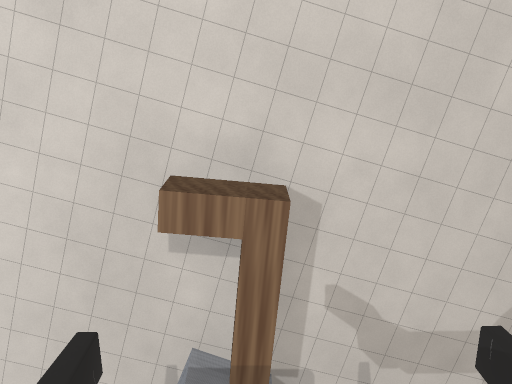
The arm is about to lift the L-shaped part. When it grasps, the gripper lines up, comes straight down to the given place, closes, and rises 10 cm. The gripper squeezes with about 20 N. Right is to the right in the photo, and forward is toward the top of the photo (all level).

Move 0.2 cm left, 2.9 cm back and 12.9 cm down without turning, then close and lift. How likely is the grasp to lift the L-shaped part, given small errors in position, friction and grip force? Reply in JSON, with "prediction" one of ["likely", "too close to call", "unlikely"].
{"prediction": "likely"}

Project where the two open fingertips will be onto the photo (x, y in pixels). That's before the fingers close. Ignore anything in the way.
(175, 256) and (355, 254)

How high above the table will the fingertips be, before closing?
1.0 cm

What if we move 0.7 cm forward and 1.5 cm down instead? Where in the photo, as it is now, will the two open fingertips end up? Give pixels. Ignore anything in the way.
(114, 302) and (456, 297)

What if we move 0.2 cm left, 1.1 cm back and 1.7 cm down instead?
(114, 349) and (440, 344)

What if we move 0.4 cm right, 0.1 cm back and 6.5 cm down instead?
(160, 258) and (408, 255)
